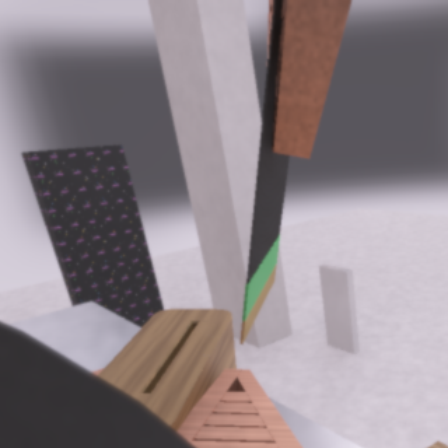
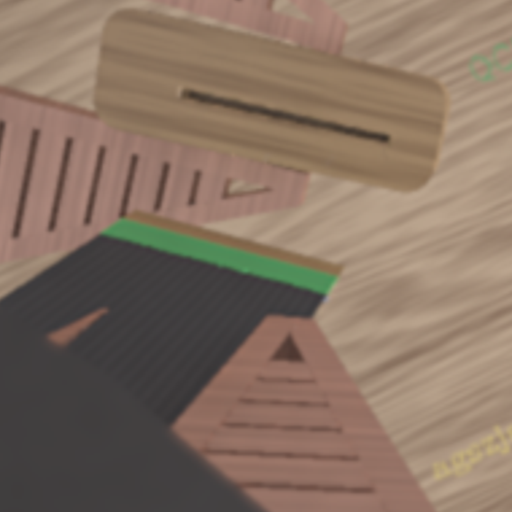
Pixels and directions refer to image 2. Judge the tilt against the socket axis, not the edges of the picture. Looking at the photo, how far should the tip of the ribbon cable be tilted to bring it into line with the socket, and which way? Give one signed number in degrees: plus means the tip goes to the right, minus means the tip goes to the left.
-4.3°

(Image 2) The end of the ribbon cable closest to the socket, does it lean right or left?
It leans right.

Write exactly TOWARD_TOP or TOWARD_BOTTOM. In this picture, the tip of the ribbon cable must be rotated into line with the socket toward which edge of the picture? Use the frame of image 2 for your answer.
TOWARD_BOTTOM

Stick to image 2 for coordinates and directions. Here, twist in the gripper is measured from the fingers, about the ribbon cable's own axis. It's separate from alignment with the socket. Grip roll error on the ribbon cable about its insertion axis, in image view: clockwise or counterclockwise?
clockwise

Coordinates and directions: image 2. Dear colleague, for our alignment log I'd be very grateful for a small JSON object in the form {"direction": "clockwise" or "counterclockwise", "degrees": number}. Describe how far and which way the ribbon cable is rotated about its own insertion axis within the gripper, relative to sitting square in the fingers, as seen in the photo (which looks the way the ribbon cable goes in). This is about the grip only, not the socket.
{"direction": "clockwise", "degrees": 13.3}

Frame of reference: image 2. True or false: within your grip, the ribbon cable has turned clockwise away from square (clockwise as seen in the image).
True

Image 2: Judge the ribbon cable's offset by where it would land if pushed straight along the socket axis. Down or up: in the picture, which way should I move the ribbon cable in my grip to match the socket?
up

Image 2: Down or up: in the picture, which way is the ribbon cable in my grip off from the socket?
down

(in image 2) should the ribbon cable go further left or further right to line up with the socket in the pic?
further right

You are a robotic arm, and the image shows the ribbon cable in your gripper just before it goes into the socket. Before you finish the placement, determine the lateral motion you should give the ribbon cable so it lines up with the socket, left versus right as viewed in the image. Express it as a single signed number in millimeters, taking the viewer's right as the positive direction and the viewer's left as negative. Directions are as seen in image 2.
+5 mm

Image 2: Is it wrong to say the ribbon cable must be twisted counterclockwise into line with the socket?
No

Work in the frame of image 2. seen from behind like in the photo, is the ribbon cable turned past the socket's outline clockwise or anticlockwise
clockwise

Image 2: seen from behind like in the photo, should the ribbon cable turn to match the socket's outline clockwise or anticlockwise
anticlockwise
